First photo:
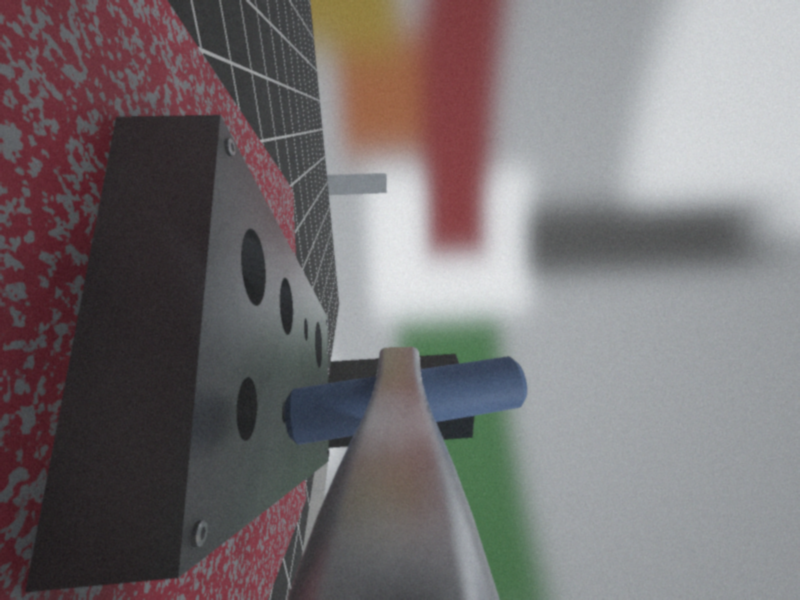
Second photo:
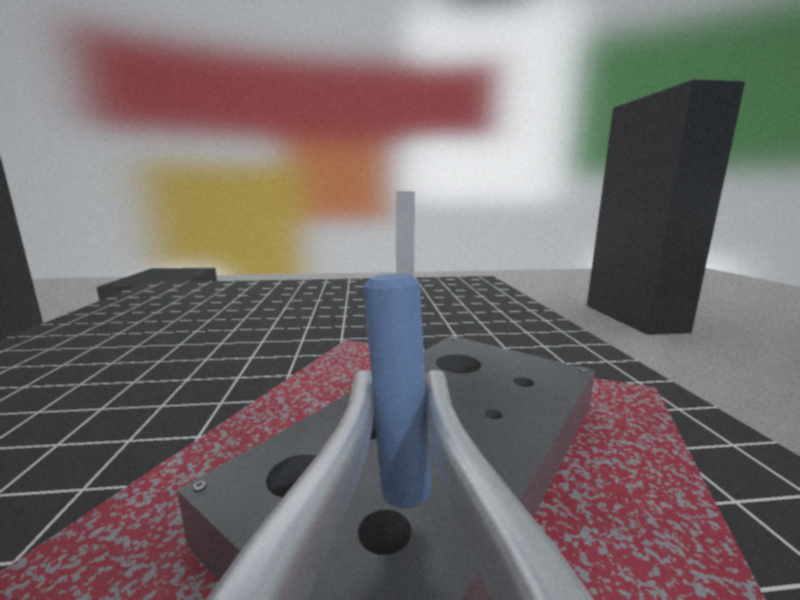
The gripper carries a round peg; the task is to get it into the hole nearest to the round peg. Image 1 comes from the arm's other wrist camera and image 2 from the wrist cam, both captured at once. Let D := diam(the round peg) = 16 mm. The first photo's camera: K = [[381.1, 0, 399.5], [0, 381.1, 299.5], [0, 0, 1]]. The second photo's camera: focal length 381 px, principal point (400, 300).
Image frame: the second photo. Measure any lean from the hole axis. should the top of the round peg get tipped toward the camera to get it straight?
yes
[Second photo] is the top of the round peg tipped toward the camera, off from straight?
no
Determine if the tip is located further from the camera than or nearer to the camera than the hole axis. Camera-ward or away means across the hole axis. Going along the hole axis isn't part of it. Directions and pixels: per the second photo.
Further
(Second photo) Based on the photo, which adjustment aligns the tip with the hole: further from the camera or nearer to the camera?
Nearer
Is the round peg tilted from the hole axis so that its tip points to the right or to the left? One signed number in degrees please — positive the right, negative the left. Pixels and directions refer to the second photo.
4
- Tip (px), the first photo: (289, 417)
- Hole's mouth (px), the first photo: (247, 408)
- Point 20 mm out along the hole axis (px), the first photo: (320, 403)
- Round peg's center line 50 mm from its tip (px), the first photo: (454, 390)
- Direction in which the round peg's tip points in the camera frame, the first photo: [-0.99, 0.13, -0.10]
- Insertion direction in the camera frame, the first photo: [-1.00, 0.05, -0.06]
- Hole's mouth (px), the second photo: (384, 530)
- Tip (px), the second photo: (406, 494)
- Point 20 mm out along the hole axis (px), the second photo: (384, 477)
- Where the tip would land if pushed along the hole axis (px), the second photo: (406, 519)
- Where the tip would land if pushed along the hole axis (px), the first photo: (255, 419)
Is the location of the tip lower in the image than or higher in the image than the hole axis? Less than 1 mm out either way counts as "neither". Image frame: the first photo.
Lower
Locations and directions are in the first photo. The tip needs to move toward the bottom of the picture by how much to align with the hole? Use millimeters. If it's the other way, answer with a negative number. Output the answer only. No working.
-3.2
